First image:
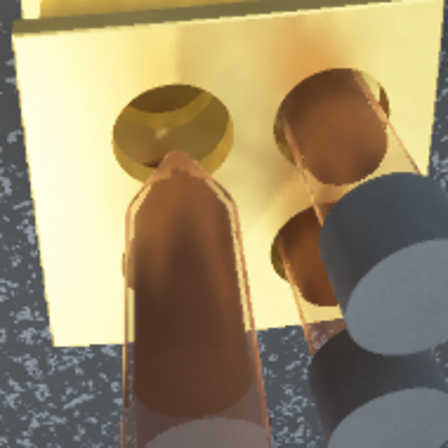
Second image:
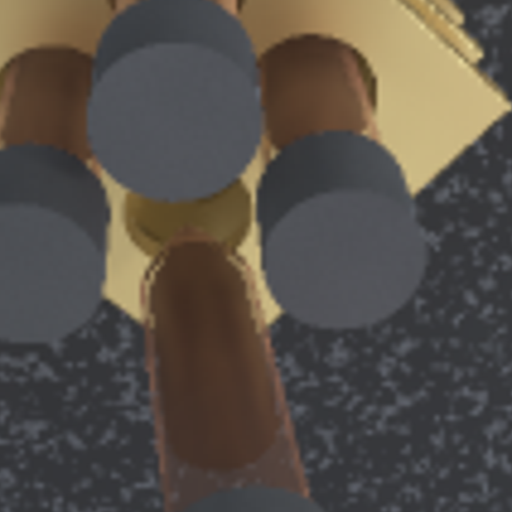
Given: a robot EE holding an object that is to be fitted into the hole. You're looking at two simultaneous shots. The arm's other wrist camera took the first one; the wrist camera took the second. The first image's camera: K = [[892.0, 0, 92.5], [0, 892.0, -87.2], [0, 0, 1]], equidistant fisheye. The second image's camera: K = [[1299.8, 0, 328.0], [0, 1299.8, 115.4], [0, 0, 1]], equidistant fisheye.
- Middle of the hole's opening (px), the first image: (173, 138)
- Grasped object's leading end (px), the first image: (177, 160)
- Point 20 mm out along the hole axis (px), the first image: (187, 213)
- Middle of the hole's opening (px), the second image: (188, 213)
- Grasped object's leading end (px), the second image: (188, 236)
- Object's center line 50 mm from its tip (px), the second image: (230, 468)
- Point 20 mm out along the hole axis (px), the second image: (189, 289)
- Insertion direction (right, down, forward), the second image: [-0.10, -0.44, 0.89]
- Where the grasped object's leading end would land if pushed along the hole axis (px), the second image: (187, 213)
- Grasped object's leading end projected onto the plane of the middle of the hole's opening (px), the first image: (173, 138)
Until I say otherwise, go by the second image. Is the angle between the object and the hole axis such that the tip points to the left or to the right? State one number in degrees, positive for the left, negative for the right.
5
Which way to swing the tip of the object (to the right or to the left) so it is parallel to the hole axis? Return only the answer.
Right
